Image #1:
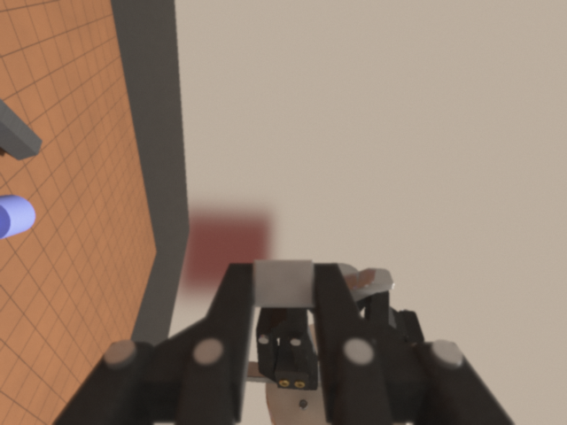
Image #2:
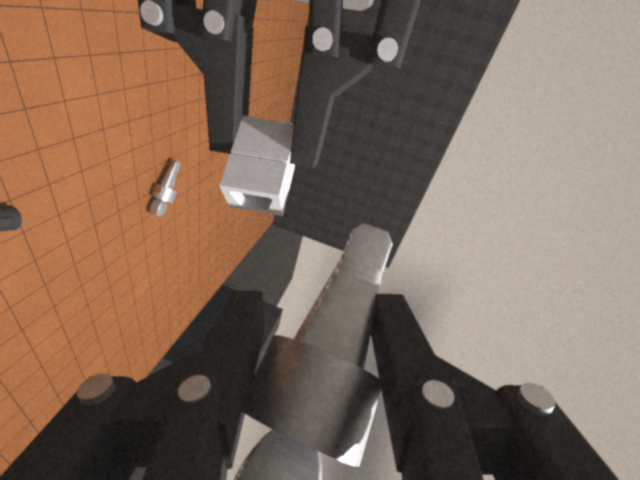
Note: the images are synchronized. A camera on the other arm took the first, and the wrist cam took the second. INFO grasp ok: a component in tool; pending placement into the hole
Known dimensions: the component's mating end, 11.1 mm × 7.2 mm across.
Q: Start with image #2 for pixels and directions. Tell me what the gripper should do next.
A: Swing the component's back end 13° right and 4° away from the camera, pivoting on its tip. Shift the component 33.9 mm left and 1.5 mm towards the camera. Then slide it straight in.
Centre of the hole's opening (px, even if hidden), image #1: (283,287)
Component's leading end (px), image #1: (383,276)
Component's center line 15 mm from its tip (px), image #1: (362,283)
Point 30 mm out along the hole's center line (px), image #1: (283,290)
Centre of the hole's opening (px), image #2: (252,201)
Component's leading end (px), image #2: (373,231)
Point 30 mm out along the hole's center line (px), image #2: (221,312)
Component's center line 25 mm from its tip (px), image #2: (342,315)
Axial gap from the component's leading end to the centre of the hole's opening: 1.1 mm
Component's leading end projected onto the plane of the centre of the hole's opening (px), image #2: (374,228)
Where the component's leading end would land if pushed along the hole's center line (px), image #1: (384,276)
